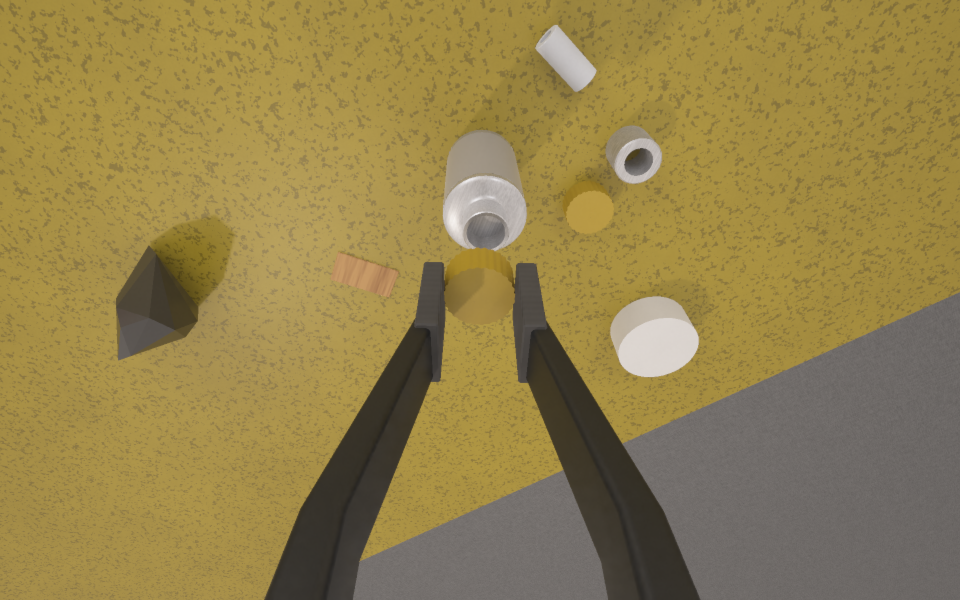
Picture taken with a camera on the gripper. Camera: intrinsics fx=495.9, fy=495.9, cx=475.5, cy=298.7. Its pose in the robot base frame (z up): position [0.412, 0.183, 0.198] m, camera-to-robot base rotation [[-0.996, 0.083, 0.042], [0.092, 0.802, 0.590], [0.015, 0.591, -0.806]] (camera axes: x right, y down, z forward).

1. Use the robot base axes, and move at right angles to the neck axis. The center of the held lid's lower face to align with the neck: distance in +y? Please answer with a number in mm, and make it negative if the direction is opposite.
-5.3
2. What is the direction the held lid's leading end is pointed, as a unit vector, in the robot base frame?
[-0.02, -0.01, -1.00]
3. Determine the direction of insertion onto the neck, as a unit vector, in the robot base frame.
[0.00, 0.00, -1.00]
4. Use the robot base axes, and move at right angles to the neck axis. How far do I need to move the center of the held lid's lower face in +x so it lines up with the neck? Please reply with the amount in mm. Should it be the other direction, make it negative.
-3.5
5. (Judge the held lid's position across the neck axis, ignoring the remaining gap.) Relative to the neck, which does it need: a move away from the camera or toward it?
toward
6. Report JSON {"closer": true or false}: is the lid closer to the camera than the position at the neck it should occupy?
{"closer": false}
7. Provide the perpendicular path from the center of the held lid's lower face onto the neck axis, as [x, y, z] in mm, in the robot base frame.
[-3.5, -5.3, 0.0]
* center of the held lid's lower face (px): (479, 276)
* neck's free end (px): (485, 233)
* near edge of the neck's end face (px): (485, 211)
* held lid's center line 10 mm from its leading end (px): (479, 293)
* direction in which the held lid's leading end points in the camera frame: [0.00, -0.60, 0.80]
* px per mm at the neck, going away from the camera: 2.3
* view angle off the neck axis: 29°
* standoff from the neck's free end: 22.1 mm
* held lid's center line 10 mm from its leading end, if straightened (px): (479, 292)
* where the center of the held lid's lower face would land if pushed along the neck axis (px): (478, 245)
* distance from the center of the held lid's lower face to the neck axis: 6.3 mm
